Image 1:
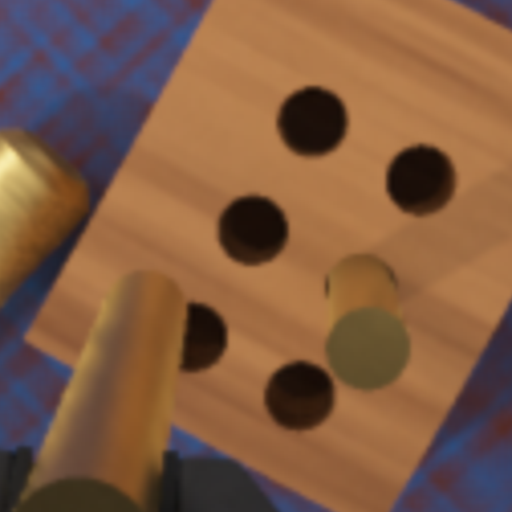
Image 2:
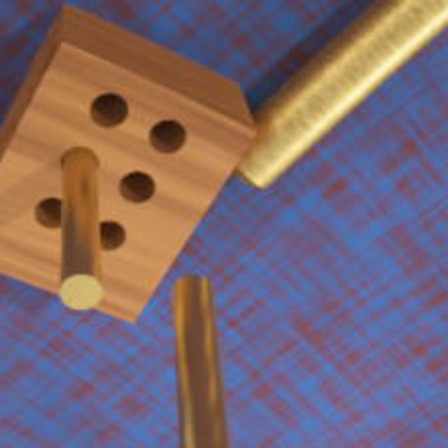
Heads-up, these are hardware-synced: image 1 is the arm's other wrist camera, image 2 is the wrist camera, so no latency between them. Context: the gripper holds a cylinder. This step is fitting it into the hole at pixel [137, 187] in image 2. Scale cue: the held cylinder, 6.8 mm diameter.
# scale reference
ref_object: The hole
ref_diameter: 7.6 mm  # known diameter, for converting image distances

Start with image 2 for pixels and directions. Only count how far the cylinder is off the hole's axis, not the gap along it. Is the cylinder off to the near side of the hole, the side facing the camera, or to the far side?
near
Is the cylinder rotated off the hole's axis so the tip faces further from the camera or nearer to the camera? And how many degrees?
Further, 3°
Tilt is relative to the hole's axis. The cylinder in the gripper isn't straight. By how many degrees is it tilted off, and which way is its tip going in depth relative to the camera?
3°, tip away from the camera
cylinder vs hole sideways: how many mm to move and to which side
7.2 mm, left
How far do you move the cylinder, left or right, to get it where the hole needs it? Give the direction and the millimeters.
7.2 mm left
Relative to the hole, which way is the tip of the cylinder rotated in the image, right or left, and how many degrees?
Right, 3 degrees
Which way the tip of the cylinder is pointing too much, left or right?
It points too much to the right.
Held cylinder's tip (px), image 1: (145, 310)
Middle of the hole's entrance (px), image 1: (252, 230)
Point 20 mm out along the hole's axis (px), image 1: (243, 245)
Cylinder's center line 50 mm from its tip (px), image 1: (106, 450)
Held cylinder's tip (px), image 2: (192, 292)
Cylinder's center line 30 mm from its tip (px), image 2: (201, 402)
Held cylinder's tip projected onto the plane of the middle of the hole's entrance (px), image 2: (170, 171)
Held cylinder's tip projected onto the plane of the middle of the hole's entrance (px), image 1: (187, 263)
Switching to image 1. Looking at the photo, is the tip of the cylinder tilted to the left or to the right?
To the left.
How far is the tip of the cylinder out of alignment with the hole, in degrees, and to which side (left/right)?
3 degrees, left
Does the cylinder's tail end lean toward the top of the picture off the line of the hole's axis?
No
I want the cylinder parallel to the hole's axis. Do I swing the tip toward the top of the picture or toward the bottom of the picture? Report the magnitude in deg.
Down, 3°
